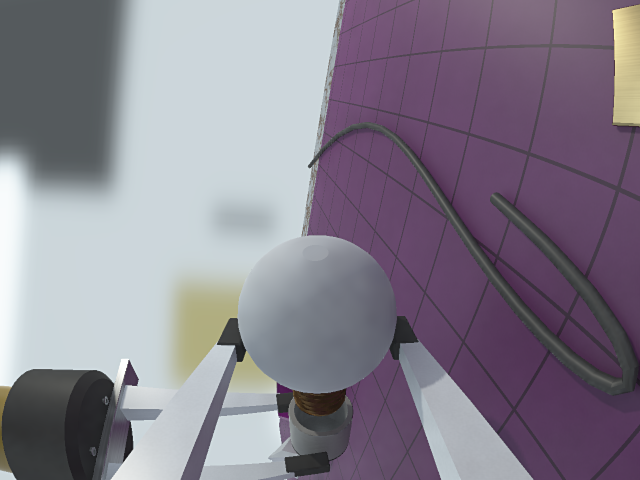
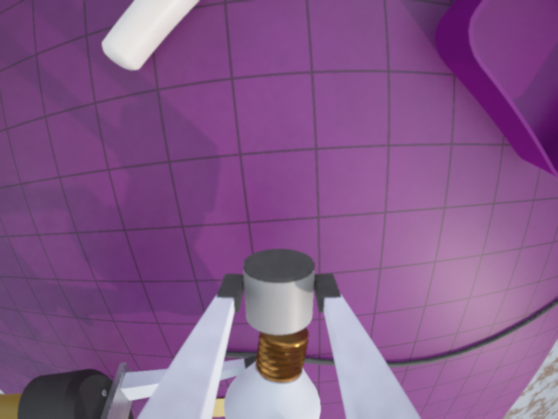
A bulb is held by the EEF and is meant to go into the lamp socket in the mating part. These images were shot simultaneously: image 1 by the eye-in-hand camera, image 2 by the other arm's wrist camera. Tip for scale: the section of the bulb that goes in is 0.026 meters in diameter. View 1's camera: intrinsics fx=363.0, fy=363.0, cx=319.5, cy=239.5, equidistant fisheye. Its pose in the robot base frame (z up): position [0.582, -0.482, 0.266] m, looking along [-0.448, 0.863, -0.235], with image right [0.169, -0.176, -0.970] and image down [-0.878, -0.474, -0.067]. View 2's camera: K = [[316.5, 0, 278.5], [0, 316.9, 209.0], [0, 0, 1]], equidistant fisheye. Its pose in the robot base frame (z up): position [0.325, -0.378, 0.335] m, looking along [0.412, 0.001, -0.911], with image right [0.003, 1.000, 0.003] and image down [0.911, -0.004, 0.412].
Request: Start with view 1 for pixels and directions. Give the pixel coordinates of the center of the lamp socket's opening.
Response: (321, 409)

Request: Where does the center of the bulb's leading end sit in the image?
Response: (319, 394)

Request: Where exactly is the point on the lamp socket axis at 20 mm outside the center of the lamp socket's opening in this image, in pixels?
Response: (321, 385)

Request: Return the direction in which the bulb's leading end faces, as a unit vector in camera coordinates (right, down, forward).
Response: [0.01, 0.81, 0.59]

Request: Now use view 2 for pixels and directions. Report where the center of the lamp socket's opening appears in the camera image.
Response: (279, 315)

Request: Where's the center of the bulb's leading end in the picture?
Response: (285, 330)

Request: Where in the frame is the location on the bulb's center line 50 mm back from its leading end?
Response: (273, 397)

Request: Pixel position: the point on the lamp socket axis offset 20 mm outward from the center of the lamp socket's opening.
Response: (279, 345)

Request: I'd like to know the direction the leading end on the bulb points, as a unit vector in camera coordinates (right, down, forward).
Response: [0.12, -0.97, -0.21]

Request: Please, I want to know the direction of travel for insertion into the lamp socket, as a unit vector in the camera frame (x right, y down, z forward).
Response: [0.00, -0.96, -0.27]

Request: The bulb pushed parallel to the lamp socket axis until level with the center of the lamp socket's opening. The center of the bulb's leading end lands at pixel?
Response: (285, 315)

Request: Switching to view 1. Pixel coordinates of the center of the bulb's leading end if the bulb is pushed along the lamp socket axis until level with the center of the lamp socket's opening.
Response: (319, 405)

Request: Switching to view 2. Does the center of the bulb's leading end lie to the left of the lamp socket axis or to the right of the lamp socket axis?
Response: Right

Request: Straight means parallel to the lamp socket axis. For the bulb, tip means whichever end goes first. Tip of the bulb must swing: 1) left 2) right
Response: 1

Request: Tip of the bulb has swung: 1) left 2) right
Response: 2

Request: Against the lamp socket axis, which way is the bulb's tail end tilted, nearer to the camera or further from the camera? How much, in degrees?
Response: Nearer, 3°

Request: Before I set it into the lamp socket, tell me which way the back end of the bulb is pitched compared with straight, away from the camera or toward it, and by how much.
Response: Toward the camera by 3°
